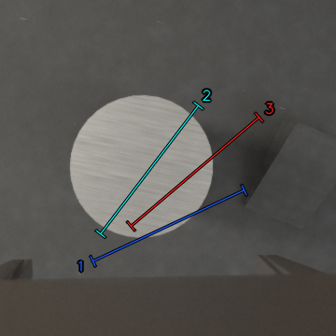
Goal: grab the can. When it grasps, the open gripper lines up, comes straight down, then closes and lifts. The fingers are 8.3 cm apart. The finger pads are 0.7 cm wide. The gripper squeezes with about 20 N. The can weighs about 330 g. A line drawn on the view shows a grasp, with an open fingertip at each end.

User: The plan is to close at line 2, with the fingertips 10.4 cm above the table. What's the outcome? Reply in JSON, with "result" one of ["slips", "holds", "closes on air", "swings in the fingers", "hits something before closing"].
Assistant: {"result": "holds"}
